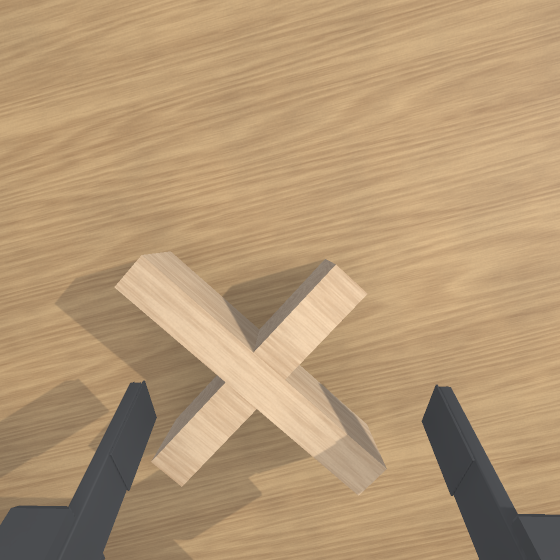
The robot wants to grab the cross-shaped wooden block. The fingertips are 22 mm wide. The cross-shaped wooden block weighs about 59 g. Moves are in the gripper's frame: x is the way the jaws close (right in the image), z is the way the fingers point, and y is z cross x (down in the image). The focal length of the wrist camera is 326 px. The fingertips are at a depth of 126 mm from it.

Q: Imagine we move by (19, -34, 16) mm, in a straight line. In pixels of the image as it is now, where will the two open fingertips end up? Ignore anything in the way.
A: (197, 306) and (485, 309)

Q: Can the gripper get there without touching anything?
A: No
